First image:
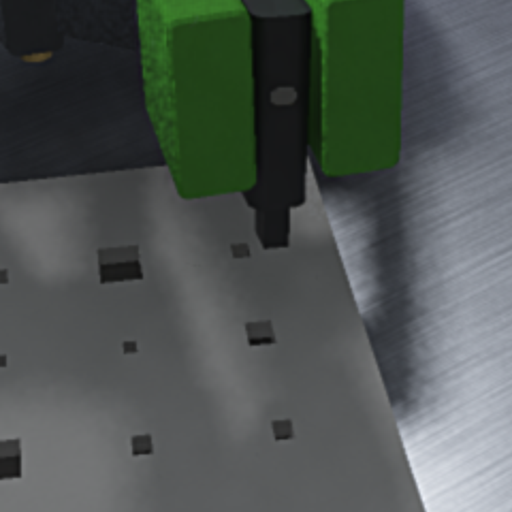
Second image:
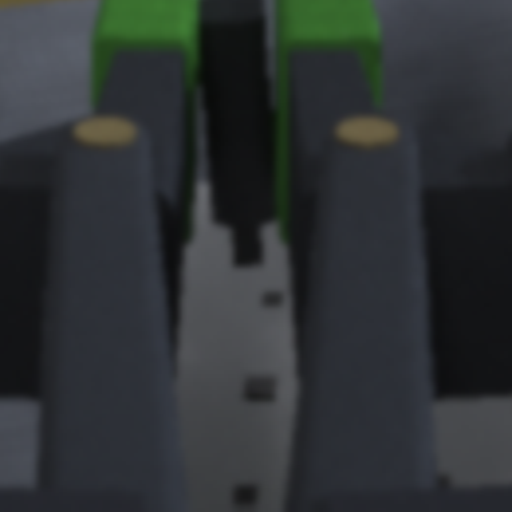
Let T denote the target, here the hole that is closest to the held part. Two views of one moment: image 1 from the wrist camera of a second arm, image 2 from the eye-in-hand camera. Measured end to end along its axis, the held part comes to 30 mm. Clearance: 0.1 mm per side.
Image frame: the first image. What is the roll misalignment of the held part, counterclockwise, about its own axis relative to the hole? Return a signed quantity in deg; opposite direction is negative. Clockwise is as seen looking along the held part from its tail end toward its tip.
+5.0
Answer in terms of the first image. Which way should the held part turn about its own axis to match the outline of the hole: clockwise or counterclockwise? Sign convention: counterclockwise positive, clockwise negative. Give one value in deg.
-5.0
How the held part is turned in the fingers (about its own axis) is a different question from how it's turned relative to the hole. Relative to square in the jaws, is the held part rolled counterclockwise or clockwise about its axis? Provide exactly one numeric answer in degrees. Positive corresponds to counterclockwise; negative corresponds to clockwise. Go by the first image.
+0.1
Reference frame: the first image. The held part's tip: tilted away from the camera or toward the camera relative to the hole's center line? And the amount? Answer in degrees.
Toward, 4.0 degrees
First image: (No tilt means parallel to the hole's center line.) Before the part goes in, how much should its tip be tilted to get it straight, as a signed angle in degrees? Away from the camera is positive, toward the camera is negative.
+4.0°
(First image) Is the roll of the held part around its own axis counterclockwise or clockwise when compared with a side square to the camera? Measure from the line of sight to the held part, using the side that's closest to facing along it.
Counterclockwise
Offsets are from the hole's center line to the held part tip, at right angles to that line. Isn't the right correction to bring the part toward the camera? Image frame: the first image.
No
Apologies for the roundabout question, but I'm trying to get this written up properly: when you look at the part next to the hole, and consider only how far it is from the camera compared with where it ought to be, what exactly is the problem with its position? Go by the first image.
It's too close to the camera
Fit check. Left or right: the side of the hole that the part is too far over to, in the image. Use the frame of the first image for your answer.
Right
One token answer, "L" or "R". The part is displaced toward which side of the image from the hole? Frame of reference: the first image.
R
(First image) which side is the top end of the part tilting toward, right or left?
right
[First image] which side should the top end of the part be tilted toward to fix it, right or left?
left
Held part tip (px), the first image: [271, 239]
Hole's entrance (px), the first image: [260, 333]
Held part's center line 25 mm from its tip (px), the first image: [276, 45]
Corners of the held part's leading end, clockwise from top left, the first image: [254, 231], [279, 228], [289, 247], [263, 249]
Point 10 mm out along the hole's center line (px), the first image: [257, 268]
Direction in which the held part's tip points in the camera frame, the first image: [0.04, 0.84, 0.54]
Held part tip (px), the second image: [248, 255]
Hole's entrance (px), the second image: [260, 388]
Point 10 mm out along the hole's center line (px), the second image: [260, 313]
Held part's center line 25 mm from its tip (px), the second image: [233, 49]
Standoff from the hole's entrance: 0.0158 m
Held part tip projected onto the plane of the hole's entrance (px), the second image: [247, 375]
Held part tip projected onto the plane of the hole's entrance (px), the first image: [274, 343]
